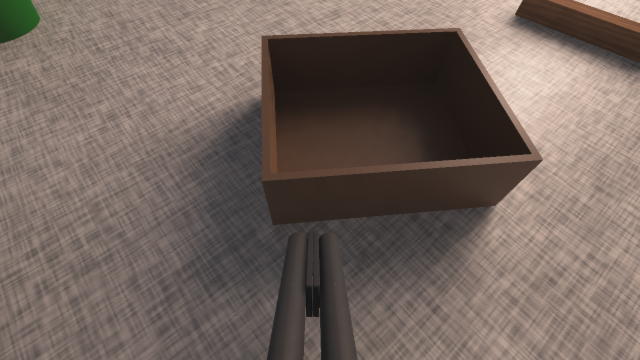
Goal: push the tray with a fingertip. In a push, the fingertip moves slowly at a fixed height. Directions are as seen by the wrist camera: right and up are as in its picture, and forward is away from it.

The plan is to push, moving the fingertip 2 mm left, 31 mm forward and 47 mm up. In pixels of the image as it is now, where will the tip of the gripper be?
(311, 148)

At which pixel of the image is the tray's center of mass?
(372, 125)

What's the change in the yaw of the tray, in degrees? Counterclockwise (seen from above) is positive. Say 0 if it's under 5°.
-13
